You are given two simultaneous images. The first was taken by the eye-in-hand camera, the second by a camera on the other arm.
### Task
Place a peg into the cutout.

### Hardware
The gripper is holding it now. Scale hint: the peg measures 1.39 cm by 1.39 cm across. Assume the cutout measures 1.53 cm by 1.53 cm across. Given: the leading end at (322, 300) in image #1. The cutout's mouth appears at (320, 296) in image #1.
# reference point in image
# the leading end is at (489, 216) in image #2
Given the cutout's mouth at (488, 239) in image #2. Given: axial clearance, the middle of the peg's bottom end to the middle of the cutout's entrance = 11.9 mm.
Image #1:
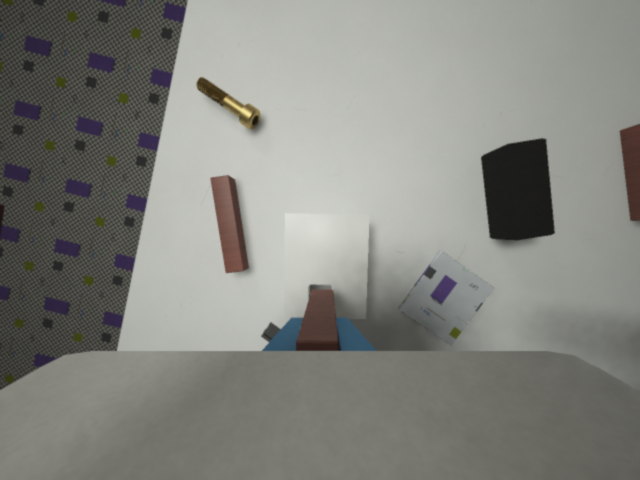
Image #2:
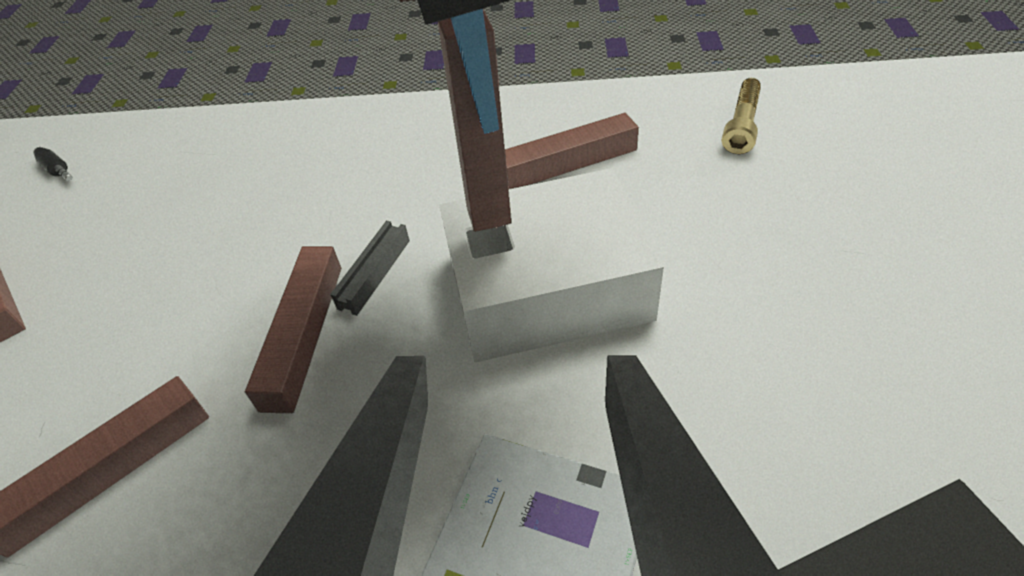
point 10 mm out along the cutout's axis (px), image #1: (320, 300)
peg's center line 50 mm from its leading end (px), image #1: (319, 334)
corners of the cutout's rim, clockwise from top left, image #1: (309, 285), (331, 285), (331, 307), (308, 307)
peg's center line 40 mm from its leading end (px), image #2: (476, 119)
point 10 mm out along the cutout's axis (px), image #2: (486, 219)
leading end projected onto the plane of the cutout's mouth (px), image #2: (492, 240)
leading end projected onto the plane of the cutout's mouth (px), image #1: (322, 294)
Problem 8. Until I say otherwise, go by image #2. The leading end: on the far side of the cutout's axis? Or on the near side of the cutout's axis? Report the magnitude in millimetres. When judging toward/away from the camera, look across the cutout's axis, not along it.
near side, 1.1 mm
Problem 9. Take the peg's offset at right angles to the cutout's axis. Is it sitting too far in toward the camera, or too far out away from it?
Too far in toward the camera
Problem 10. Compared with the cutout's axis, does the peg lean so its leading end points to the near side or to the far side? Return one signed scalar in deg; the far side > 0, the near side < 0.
-2
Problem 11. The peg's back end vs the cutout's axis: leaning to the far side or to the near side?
far side
